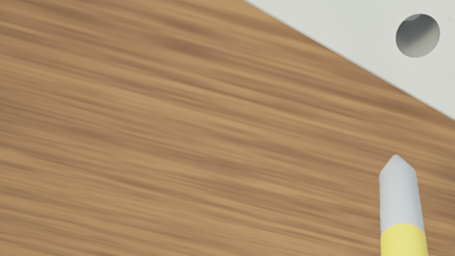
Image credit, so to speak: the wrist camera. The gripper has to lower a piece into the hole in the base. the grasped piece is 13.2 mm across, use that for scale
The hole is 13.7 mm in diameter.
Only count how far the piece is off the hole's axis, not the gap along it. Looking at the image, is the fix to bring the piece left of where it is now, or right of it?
The fix is to bring it right.

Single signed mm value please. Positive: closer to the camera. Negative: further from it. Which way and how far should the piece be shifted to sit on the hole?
43
